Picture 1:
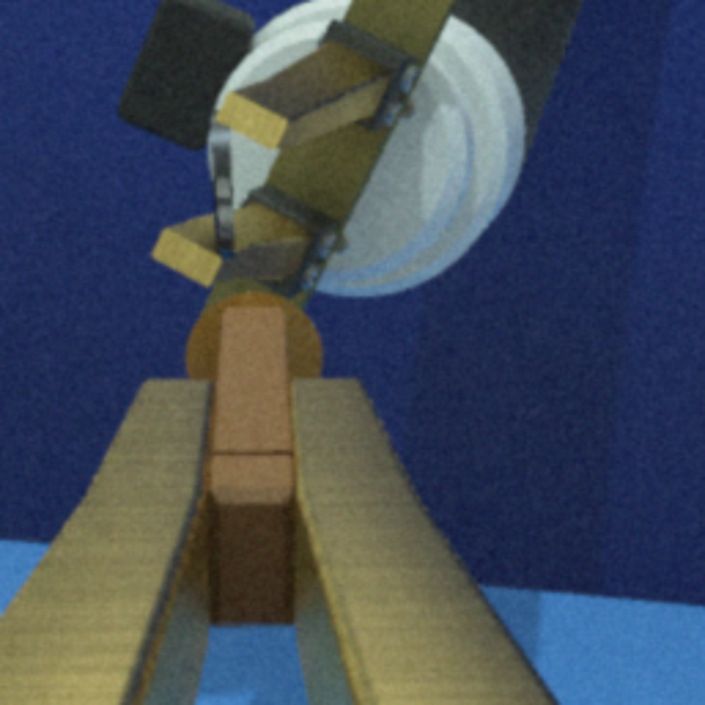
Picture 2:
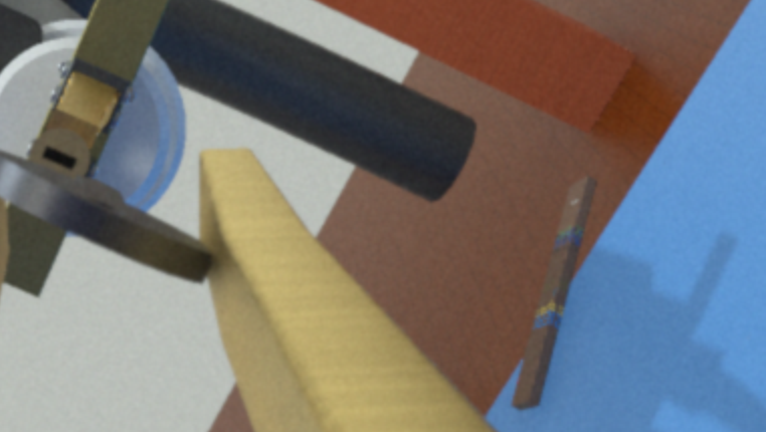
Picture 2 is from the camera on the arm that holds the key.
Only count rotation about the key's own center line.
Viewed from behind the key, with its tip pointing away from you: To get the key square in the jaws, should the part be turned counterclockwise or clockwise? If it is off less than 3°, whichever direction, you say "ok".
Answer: counterclockwise
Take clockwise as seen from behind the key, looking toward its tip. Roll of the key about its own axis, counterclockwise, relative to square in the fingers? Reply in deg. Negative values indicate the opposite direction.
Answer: -27
